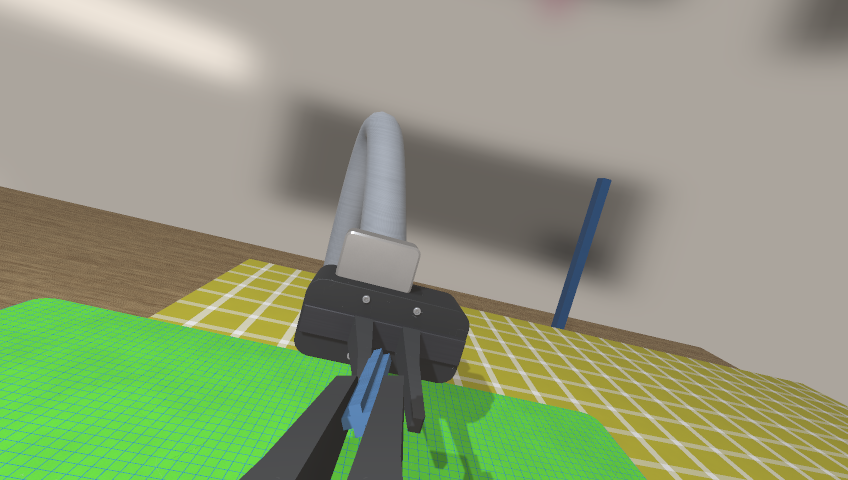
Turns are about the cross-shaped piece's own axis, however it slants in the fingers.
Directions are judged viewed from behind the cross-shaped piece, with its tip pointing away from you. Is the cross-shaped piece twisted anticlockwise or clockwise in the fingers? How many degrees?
anticlockwise, 13°
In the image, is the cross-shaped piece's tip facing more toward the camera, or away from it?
away
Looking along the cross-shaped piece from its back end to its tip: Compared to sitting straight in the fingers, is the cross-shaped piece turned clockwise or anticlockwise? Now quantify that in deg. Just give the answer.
anticlockwise, 13°
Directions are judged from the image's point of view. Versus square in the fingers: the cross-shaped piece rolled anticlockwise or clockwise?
anticlockwise
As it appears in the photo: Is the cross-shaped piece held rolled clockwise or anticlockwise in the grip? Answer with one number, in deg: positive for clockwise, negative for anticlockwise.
-13
